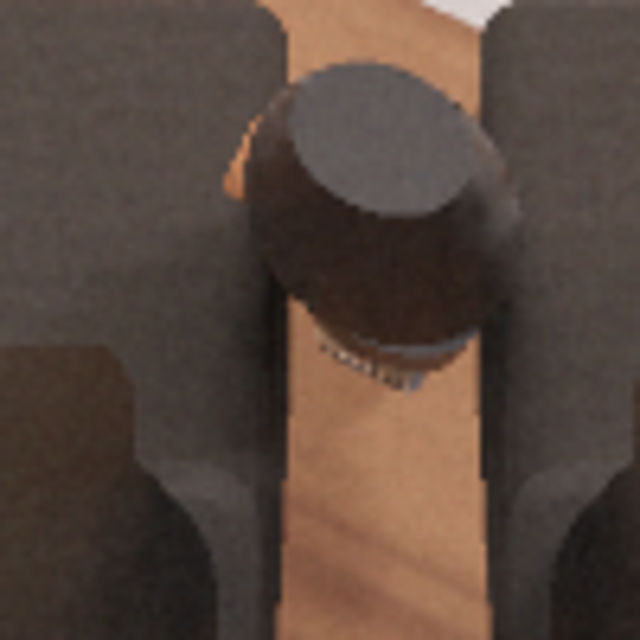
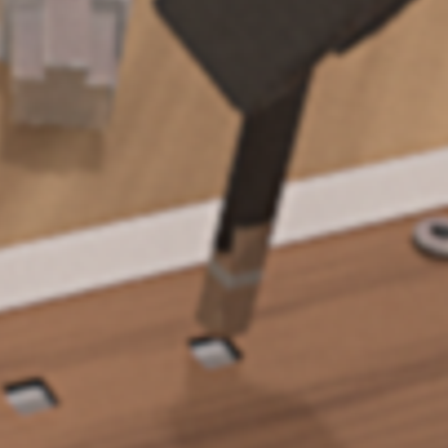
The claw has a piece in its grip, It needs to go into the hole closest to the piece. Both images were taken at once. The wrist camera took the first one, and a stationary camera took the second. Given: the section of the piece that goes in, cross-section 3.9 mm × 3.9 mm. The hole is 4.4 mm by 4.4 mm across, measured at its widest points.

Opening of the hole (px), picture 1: x=389, y=323
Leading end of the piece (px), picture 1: x=383, y=324
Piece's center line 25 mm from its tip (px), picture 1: x=383, y=294
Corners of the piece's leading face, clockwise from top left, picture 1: x=360, y=256, x=450, y=301, x=406, y=391, x=316, y=346
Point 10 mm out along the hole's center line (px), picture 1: x=366, y=322
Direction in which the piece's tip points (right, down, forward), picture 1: [0.00, 0.11, 0.99]
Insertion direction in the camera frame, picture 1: [0.08, 0.08, 0.99]
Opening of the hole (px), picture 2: x=215, y=349
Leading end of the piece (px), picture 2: x=221, y=326
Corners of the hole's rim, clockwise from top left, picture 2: x=183, y=339, x=223, y=330, x=247, y=358, x=206, y=369
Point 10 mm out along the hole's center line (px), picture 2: x=234, y=267
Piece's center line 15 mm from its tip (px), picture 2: x=254, y=191
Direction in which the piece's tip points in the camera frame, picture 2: [-0.07, 0.77, 0.63]
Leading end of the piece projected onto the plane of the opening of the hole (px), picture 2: x=215, y=349
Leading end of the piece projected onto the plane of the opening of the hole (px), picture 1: x=389, y=324

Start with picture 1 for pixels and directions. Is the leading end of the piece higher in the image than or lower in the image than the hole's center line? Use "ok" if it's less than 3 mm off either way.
ok

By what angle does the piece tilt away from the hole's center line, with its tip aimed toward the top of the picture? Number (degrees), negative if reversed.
-2

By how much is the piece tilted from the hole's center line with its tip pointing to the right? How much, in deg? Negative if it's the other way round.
-5

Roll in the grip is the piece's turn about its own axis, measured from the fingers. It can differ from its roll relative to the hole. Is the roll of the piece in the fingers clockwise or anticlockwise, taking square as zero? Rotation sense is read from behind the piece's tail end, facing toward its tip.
Clockwise

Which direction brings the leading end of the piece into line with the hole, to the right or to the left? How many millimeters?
0.0 mm
